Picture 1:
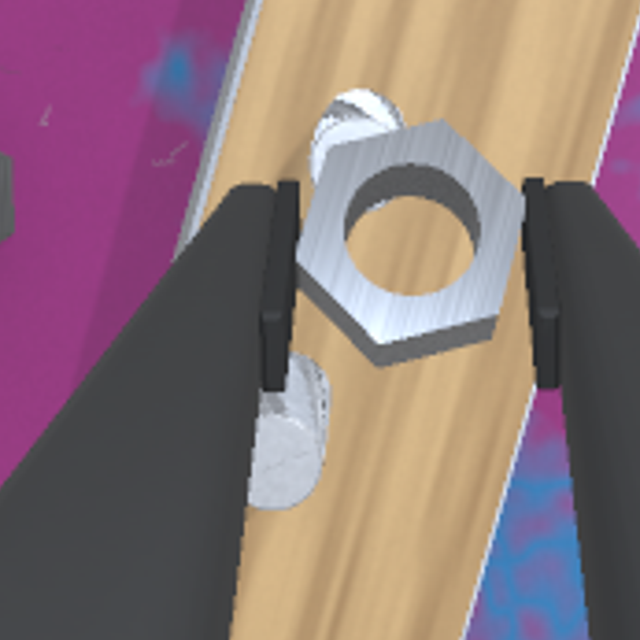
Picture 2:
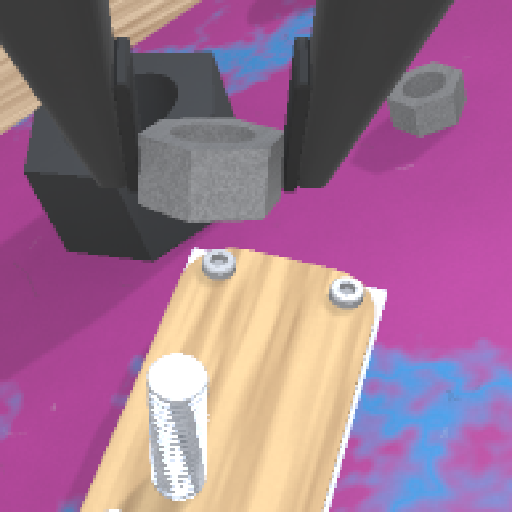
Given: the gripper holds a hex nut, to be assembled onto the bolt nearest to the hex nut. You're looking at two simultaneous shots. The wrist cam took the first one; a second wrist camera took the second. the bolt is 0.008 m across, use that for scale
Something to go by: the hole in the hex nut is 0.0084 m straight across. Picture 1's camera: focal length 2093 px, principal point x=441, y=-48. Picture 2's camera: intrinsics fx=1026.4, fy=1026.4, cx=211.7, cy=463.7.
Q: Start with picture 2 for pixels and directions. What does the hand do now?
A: Swing the hex nut's rear end 25.5° to the near side, pivoting on its leading end. Shift the hex nut 3.7 mm left and 2.3 mm to the far side. Then guide it straight on.
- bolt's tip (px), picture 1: x=357, y=165
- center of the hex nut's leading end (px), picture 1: x=409, y=259
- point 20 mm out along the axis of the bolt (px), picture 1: x=353, y=202
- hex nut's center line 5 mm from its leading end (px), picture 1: x=411, y=237
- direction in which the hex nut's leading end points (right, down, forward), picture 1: [-0.04, 0.41, 0.91]
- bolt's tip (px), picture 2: x=177, y=376
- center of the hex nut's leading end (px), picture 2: x=210, y=202
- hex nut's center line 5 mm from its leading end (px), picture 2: x=212, y=152
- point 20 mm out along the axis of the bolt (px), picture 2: x=175, y=261
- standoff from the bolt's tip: 30.3 mm
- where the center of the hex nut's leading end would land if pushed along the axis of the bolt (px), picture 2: x=206, y=390
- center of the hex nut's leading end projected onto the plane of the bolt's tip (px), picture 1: x=405, y=193

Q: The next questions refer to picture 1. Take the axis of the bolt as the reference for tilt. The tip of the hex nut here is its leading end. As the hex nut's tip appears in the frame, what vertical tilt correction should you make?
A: Tip tilted up

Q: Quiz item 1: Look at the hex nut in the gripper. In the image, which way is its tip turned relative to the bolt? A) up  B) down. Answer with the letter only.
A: B
